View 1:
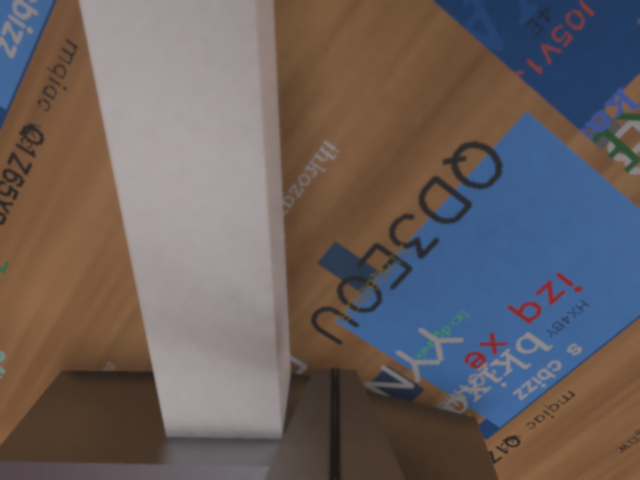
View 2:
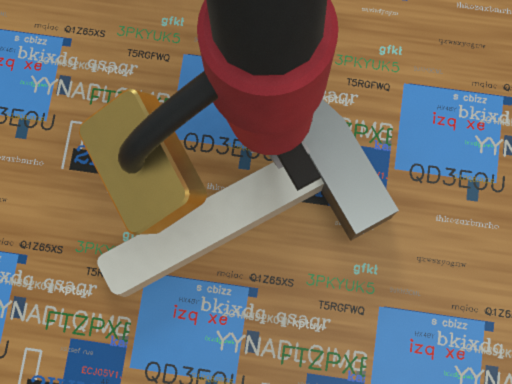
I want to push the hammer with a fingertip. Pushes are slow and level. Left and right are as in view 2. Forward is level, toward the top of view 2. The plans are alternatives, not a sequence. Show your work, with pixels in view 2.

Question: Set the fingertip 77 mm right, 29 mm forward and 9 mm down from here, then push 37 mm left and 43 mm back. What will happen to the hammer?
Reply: Center of mass: (326, 166)
Path: (380, 105) to (326, 167)
The line of the push goes through the center of mass.
That leaves almost no lever to turn it.
Answer: It slides along with almost no turn.

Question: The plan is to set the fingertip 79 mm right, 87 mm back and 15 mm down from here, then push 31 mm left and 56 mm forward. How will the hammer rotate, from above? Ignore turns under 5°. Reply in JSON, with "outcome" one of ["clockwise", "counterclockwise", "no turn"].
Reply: Center of mass: (326, 166)
Path: (387, 279) to (338, 195)
Looking along the push, its line passes 2 mm left of the center of mass.
That leaves almost no lever to turn it.
Answer: {"outcome": "no turn"}

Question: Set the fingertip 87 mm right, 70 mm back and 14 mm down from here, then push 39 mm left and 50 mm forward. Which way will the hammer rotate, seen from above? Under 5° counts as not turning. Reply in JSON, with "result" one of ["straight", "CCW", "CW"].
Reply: Center of mass: (326, 166)
Path: (399, 252) to (337, 178)
Looking along the push, its line passes 1 mm right of the center of mass.
That leaves almost no lever to turn it.
Answer: {"result": "straight"}
